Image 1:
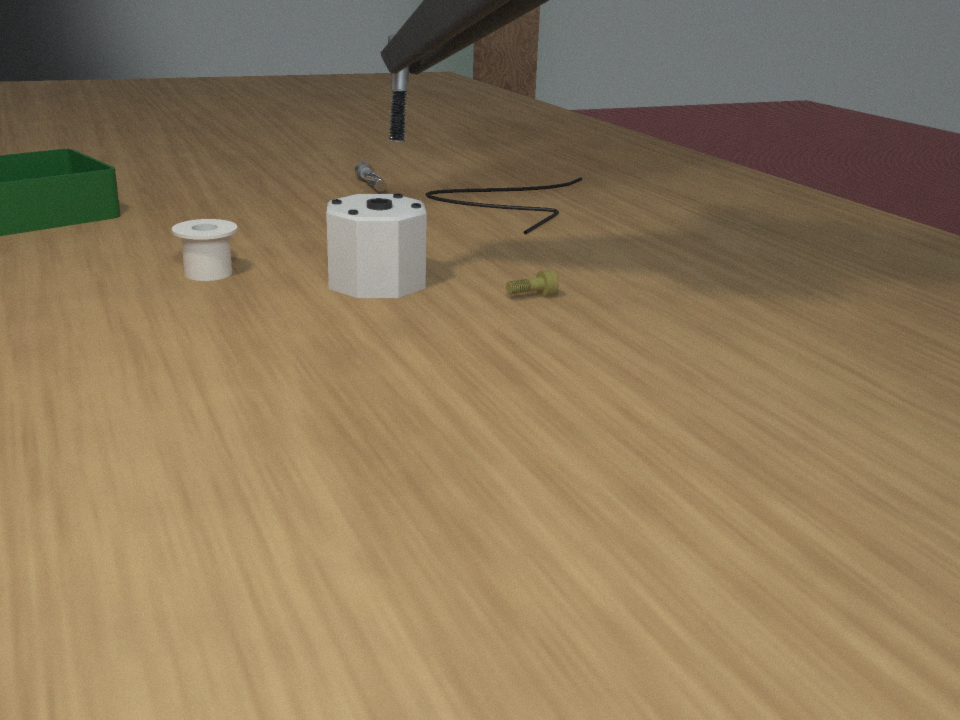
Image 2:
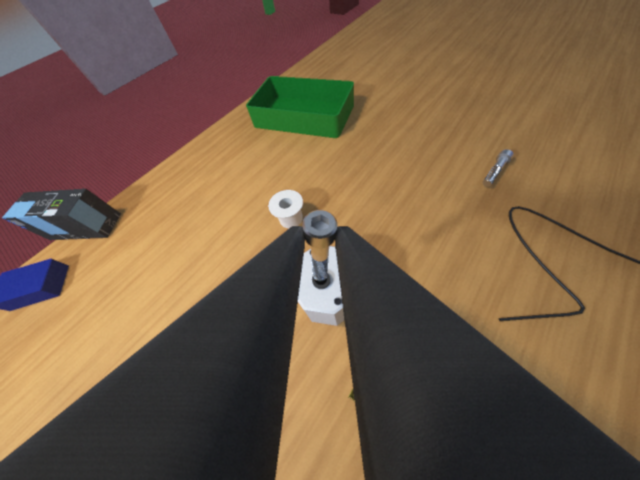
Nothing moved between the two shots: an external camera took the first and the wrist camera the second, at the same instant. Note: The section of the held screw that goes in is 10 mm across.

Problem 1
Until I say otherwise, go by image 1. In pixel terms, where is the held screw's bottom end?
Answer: [396, 140]
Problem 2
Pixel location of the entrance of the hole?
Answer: [379, 201]
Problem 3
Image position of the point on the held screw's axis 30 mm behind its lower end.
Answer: [399, 86]
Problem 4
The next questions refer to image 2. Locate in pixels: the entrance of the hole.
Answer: [321, 279]
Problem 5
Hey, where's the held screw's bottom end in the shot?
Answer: [319, 273]
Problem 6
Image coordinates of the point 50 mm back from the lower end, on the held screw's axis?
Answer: [319, 231]
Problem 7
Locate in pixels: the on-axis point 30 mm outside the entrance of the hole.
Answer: [316, 263]
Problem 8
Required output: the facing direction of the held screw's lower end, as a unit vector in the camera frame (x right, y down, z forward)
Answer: [0.00, 0.51, 0.86]
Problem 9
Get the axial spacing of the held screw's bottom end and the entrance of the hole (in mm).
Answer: 36.1 mm
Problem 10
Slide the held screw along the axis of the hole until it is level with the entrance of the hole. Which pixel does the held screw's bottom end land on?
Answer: [325, 291]
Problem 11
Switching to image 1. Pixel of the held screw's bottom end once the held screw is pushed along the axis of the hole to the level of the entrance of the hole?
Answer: [396, 202]
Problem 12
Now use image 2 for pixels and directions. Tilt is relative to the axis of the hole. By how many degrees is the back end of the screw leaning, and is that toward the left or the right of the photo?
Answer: 6.2°, toward the right.
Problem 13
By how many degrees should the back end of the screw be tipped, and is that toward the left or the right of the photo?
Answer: 6.2°, toward the left.
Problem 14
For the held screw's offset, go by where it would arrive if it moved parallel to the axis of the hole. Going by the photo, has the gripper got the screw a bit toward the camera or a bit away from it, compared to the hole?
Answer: A bit toward the camera, 10.6 mm.
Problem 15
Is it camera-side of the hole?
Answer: Yes.
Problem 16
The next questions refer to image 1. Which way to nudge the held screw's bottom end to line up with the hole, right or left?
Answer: left
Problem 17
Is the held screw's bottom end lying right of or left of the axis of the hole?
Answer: right
